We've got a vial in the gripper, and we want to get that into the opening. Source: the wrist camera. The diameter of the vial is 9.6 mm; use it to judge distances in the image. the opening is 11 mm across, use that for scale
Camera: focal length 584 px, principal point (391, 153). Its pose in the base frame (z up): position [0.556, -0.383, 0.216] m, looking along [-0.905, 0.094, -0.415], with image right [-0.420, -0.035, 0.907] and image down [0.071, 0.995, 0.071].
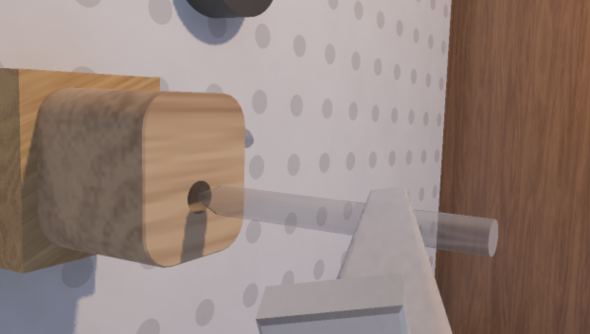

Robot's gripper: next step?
It's lined up and straight, so guide it straight in.
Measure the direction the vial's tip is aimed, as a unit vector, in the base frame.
[0.00, -0.01, -1.00]
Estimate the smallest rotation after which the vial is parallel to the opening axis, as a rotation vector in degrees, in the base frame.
[0, 0, 0]
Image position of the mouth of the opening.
(199, 197)
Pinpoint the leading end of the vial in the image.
(200, 197)
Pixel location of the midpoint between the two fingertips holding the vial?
(391, 211)
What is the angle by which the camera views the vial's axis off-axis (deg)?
48.0°
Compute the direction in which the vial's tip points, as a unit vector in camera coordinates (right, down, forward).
[-0.91, -0.08, 0.41]
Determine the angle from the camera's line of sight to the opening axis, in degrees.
47.9°
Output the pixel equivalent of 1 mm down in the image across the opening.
3.1
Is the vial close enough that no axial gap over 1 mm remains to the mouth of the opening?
yes
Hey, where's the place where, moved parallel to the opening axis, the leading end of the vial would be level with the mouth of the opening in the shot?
(199, 197)
